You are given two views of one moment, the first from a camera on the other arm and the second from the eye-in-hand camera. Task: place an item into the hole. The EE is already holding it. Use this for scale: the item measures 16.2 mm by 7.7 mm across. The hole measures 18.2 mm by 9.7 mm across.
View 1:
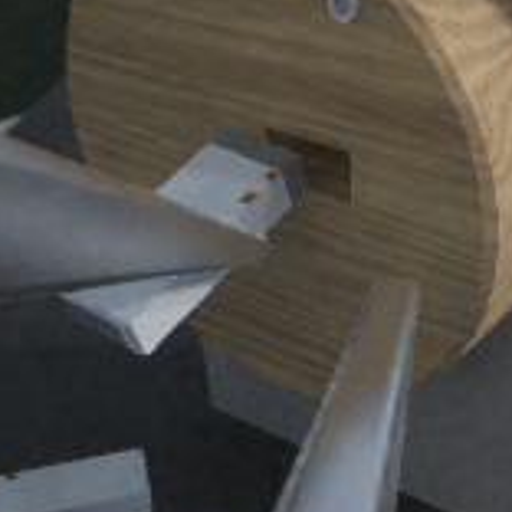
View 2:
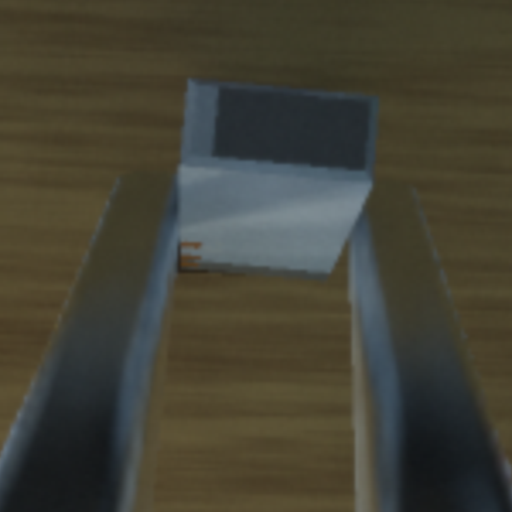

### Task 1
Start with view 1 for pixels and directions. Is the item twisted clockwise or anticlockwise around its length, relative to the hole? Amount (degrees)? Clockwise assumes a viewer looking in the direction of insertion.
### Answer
clockwise, 3 deg

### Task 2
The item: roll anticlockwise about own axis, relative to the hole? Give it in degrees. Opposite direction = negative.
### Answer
-3

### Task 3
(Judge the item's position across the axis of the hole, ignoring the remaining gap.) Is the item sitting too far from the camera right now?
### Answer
Yes

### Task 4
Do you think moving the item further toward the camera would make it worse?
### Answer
No

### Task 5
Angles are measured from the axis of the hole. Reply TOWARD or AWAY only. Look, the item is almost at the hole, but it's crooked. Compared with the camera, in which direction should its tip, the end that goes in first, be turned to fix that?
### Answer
AWAY

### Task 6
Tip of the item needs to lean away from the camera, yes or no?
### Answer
Yes

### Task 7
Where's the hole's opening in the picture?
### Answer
[308, 165]

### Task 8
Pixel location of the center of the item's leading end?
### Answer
[270, 154]

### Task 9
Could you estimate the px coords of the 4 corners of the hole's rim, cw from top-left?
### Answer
[264, 126], [350, 152], [351, 203], [269, 176]

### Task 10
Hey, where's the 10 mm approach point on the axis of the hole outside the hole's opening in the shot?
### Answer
[271, 186]

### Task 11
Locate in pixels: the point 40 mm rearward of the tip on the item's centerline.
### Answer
[110, 310]

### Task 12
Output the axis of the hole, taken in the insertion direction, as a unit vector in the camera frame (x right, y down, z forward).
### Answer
[0.51, -0.50, 0.70]

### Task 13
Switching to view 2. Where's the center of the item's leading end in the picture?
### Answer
[255, 242]

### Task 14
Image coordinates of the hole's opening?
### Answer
[198, 230]

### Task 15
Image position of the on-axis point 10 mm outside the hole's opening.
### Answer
[193, 237]

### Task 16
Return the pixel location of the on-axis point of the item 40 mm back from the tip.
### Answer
[278, 138]

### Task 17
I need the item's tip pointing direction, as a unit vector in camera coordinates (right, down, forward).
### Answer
[-0.04, 0.19, 0.98]

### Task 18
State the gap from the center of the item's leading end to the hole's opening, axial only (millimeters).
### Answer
2.0 mm

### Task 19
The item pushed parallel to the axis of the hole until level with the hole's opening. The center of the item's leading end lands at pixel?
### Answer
[256, 240]

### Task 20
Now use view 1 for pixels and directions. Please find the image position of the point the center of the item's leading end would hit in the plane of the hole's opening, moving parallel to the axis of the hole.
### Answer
[277, 150]

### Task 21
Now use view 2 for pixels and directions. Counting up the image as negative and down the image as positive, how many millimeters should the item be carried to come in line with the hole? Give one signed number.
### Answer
-1.2 mm
